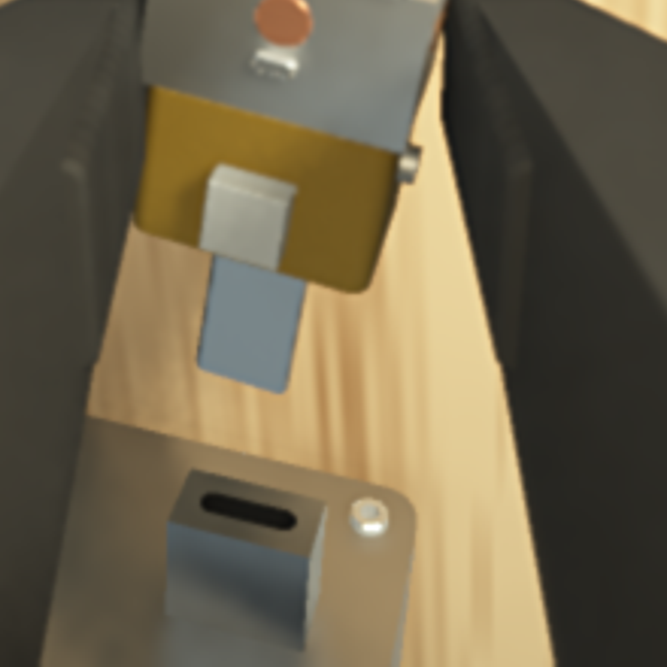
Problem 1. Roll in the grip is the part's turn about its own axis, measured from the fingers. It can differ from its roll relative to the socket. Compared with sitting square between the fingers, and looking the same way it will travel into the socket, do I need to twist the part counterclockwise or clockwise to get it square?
counterclockwise
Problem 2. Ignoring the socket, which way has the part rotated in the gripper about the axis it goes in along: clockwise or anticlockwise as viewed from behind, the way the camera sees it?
clockwise
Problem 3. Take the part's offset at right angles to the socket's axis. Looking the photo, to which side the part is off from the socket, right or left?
Left
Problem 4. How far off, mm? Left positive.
1 mm
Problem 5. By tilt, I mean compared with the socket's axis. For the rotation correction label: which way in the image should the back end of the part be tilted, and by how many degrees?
Left, 6°
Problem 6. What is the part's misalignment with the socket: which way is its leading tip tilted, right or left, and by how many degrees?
Left, 6 degrees
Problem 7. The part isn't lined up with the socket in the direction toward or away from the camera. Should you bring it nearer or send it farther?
Farther
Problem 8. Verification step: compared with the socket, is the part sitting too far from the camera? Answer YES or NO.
NO
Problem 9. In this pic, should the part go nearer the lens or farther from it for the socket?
Farther
